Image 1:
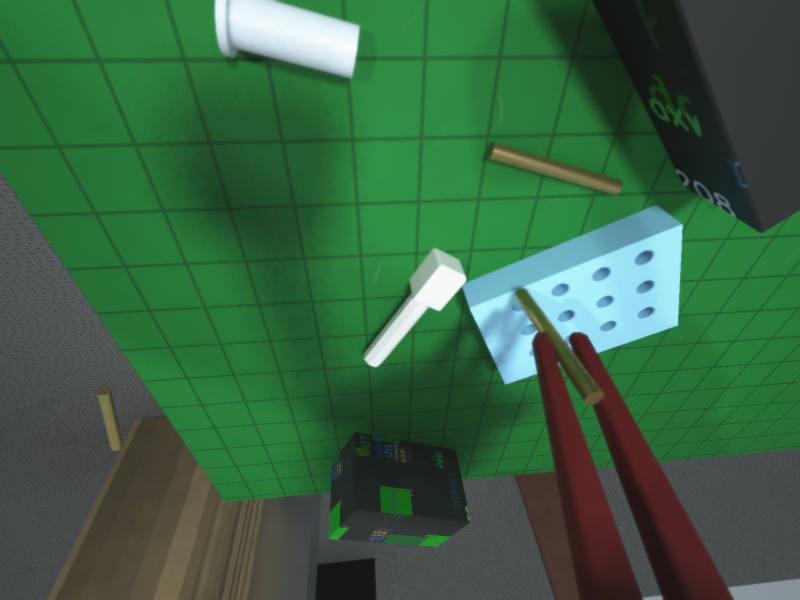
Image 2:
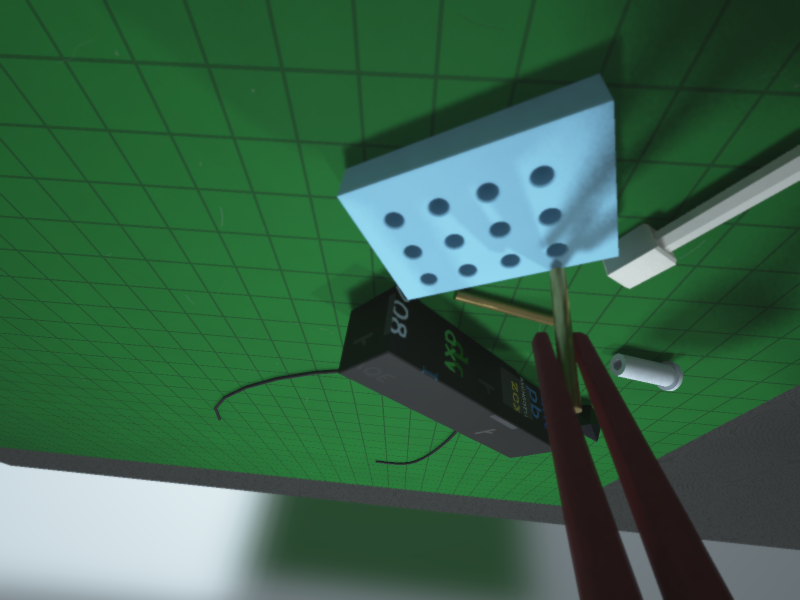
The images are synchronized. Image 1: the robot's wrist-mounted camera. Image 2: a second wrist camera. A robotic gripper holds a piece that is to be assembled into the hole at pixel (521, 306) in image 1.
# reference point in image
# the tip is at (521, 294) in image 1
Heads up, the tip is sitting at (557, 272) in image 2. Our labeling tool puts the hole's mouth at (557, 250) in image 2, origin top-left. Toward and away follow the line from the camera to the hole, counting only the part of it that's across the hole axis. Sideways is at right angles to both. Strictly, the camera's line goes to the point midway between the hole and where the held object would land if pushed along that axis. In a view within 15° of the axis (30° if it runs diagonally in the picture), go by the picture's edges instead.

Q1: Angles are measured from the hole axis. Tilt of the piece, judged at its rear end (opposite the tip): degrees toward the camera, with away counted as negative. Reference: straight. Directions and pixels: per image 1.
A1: 2°
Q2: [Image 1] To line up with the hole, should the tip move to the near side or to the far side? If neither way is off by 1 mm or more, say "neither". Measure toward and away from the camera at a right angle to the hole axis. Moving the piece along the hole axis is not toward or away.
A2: Far side
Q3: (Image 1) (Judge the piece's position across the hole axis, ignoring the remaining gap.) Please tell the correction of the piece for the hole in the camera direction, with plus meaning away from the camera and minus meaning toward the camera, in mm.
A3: +8.1 mm
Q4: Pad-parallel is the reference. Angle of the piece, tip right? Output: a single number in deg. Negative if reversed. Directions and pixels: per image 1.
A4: -8
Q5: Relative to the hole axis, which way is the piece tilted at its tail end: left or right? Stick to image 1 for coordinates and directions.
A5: Right
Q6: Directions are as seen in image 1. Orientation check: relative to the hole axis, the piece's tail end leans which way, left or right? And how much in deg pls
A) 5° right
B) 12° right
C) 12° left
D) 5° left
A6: A
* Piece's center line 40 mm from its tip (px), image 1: (576, 372)
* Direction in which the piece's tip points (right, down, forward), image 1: [-0.14, -0.58, 0.80]
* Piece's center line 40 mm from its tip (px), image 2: (568, 378)
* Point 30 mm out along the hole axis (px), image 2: (572, 323)
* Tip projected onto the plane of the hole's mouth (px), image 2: (556, 267)
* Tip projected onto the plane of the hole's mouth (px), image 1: (519, 290)
